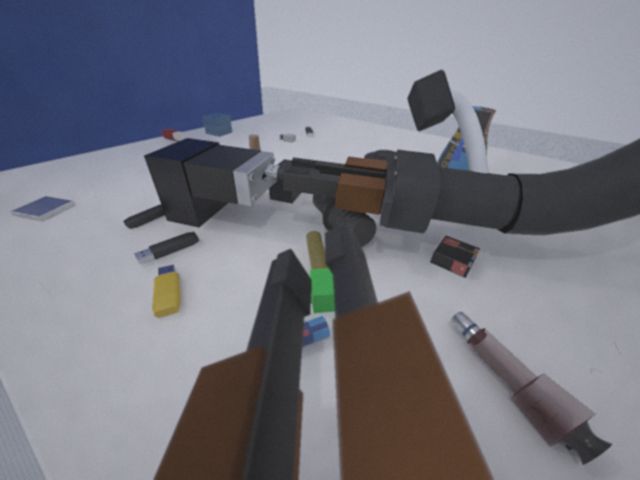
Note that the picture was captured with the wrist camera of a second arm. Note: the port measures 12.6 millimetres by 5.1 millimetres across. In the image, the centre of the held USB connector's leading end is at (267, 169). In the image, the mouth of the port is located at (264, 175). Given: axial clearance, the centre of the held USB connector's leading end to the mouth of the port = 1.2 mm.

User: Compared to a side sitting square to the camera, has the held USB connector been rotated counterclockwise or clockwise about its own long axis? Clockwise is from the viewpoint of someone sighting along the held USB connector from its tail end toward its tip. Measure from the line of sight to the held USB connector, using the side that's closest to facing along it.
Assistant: Counterclockwise

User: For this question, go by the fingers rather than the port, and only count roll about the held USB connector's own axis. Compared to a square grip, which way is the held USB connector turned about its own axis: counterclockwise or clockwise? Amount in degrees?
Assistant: Can't tell exactly from this view: somewhere between 11° clockwise and 26° counterclockwise. A closer look or another angle would help.

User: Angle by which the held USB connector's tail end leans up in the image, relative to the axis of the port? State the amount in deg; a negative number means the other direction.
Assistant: 1

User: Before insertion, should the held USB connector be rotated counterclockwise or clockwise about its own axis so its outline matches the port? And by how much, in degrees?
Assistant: Can't tell exactly from this view: somewhere between 22° clockwise and 14° counterclockwise. I'd look again from closer, or from another side.

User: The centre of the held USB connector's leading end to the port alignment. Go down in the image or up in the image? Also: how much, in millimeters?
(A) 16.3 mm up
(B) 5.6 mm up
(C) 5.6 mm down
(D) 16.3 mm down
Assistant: C

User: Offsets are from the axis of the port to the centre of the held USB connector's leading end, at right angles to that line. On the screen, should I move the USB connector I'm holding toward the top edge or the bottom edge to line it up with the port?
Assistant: bottom
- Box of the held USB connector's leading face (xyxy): [264, 164, 269, 175]
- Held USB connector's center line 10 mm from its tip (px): (277, 171)
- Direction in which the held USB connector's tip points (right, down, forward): [-0.97, -0.17, 0.15]
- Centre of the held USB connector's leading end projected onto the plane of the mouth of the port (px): (266, 169)
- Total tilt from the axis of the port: 4°
